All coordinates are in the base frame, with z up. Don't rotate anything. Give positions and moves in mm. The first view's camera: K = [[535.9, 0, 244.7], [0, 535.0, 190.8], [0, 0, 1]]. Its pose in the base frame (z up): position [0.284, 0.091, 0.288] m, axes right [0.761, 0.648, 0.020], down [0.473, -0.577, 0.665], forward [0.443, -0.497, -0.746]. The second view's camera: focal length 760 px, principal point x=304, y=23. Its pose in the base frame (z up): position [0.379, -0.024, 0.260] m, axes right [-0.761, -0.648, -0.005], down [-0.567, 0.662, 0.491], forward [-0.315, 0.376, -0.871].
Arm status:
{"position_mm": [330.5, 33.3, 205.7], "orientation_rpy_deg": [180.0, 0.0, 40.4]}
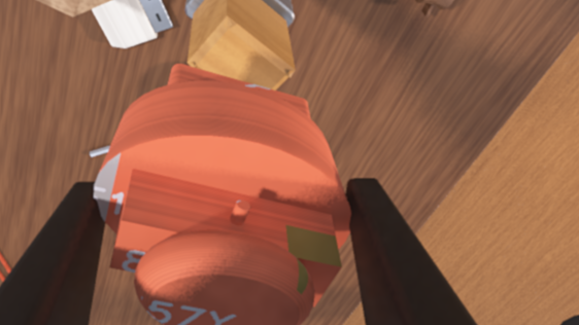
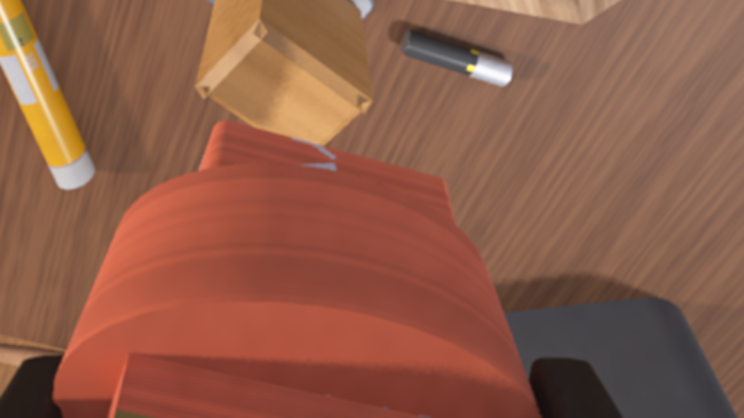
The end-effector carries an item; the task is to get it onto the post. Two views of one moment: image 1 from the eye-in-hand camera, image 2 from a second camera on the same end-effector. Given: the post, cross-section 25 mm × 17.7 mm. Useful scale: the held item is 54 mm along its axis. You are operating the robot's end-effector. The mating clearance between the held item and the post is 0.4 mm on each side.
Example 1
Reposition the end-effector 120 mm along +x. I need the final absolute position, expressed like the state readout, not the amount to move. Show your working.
Now at [330.5, 33.3, 205.7]
Move by [120.0, 0.0, 0.0]
x: 330.5 + 120.0 = 450.5
y: 33.3 + 0.0 = 33.3
z: 205.7 + 0.0 = 205.7
=> [450.5, 33.3, 205.7]
